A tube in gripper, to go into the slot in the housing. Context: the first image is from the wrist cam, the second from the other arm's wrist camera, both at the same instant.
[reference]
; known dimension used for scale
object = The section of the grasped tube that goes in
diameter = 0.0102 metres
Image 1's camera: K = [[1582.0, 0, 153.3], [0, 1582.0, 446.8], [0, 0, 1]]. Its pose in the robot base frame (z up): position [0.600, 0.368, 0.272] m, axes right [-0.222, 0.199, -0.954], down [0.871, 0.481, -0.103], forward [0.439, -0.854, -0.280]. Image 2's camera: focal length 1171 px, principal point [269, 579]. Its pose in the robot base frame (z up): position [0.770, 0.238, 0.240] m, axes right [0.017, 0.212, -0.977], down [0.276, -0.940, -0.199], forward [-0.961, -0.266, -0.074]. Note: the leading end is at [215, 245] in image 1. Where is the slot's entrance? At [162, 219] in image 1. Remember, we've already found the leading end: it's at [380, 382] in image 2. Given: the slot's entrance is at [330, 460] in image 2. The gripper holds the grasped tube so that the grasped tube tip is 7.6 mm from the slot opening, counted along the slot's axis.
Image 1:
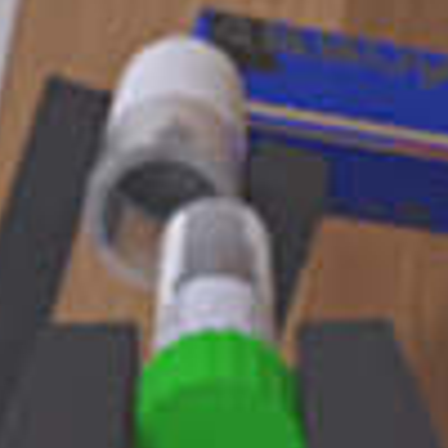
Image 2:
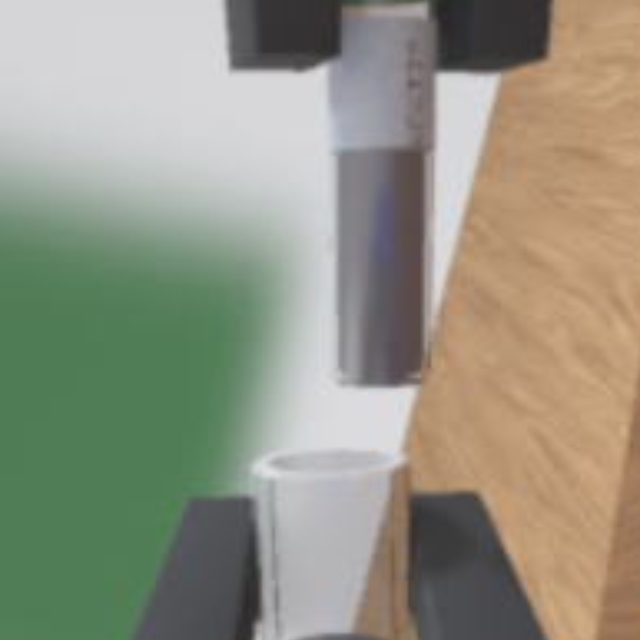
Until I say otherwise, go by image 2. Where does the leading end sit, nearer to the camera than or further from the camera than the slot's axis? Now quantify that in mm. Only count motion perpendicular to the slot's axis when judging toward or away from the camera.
Further, 1.7 mm
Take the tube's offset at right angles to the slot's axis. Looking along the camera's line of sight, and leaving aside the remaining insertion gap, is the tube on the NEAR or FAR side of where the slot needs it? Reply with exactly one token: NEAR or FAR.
FAR
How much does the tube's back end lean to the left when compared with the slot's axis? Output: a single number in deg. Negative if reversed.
-1
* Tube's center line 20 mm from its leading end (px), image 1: [216, 323]
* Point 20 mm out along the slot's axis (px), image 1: [152, 287]
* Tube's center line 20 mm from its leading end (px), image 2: [381, 175]
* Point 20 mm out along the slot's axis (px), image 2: [323, 259]
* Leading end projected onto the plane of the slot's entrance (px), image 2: [381, 456]
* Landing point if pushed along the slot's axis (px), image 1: [217, 221]
